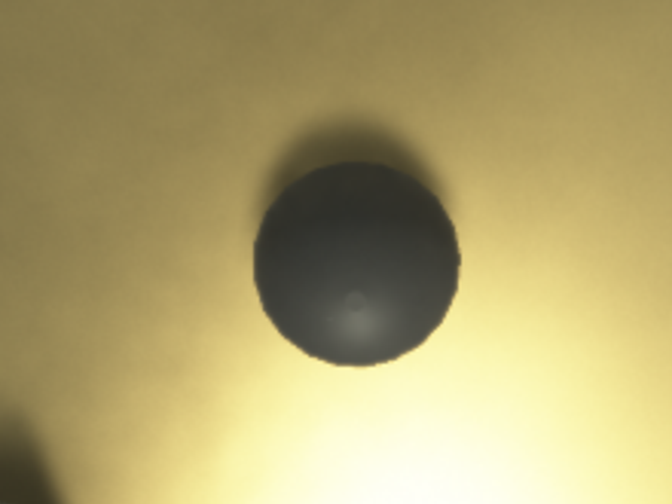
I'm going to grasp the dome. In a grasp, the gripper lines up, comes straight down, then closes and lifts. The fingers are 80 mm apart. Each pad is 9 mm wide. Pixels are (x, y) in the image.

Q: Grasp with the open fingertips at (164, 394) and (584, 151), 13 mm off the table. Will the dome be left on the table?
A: Yes.
